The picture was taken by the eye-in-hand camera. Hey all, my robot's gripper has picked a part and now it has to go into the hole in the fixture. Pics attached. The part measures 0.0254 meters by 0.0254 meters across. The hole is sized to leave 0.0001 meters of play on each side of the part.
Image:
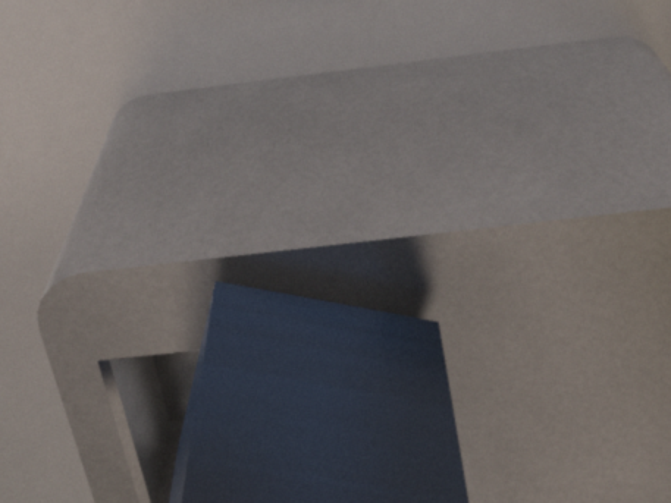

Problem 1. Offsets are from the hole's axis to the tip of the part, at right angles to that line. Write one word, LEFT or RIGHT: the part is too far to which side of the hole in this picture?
RIGHT
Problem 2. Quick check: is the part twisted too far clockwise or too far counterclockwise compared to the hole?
clockwise
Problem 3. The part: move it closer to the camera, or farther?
Farther
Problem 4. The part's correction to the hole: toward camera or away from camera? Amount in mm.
Away from camera, 11.2 mm.
